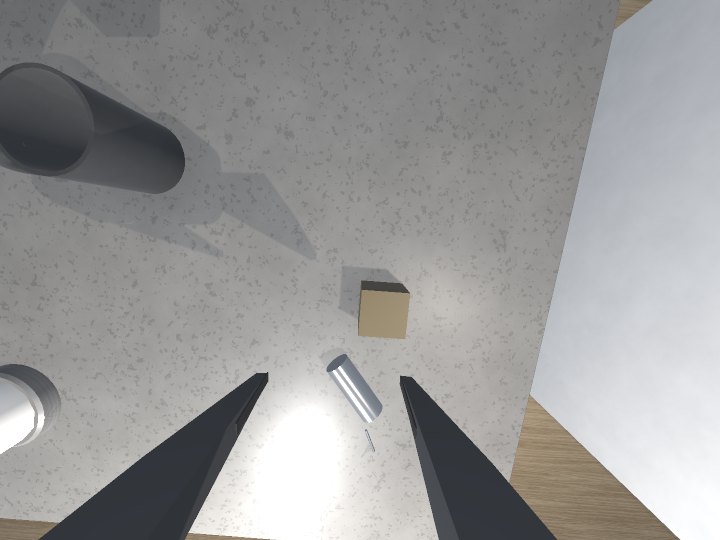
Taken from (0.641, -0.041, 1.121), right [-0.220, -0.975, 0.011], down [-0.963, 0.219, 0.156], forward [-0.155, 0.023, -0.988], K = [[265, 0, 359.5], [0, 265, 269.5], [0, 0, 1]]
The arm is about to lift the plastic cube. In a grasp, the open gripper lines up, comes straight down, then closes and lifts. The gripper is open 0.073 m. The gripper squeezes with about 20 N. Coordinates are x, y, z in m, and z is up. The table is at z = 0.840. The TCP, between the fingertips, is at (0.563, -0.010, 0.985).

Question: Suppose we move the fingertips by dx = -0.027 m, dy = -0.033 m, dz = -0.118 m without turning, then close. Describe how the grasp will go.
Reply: It's held firmly, and lifts cleanly.
